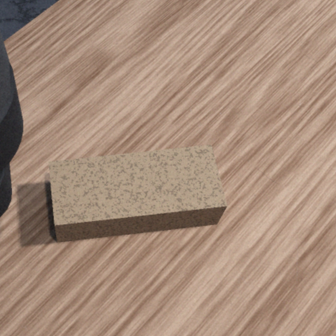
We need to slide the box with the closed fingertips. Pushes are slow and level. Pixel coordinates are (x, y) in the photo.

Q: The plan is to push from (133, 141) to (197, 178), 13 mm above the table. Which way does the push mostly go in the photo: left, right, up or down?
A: right

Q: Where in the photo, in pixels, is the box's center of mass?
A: (134, 193)

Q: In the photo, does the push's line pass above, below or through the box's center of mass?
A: Above it

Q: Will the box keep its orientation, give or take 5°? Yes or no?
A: No
